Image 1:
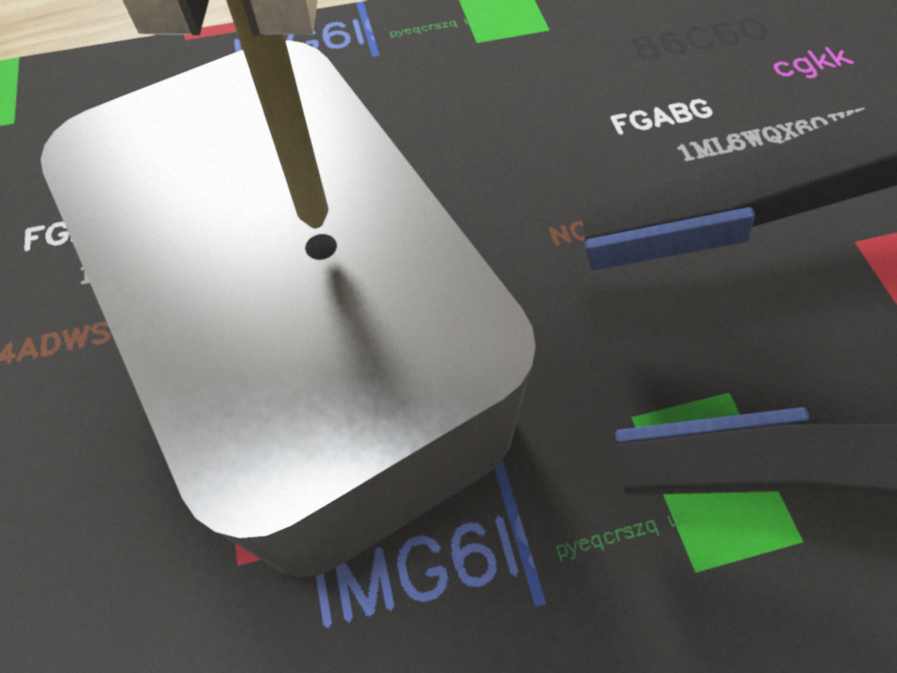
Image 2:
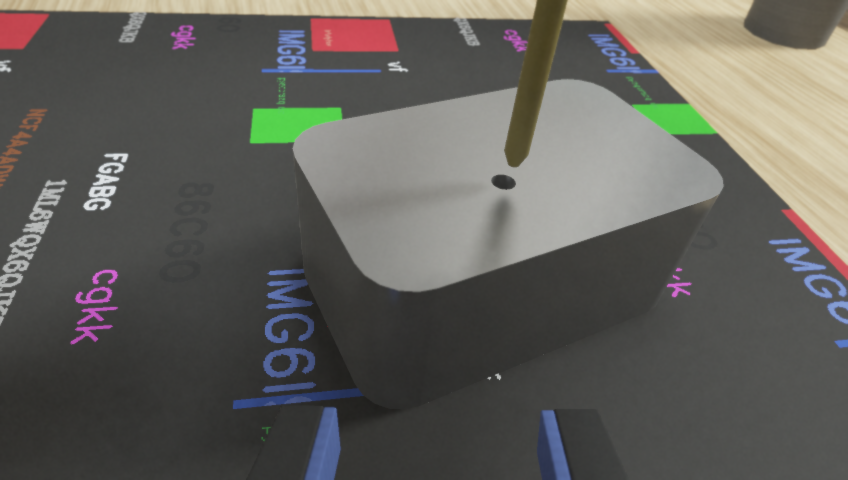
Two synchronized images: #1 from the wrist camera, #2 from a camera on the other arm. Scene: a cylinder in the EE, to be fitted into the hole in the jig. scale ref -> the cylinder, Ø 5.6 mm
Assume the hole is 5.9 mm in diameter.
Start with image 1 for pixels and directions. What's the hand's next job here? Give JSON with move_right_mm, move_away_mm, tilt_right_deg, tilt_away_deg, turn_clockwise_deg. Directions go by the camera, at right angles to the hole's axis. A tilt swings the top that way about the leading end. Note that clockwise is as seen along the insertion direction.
{"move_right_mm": -0.4, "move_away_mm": -1.3, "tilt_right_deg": 0, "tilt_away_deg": 0, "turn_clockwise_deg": 0}
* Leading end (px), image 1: [316, 222]
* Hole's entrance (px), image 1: [321, 246]
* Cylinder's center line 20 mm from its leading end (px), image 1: [291, 138]
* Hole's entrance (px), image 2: [503, 181]
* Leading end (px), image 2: [513, 163]
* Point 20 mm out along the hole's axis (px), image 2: [520, 106]
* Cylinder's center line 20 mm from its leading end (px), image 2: [532, 83]
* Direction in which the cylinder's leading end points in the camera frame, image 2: [-0.08, 0.73, 0.68]
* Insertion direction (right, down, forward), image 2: [-0.08, 0.73, 0.68]
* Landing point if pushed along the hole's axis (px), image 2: [509, 182]
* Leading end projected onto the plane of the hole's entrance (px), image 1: [321, 240]
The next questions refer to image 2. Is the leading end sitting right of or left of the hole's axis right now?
Right
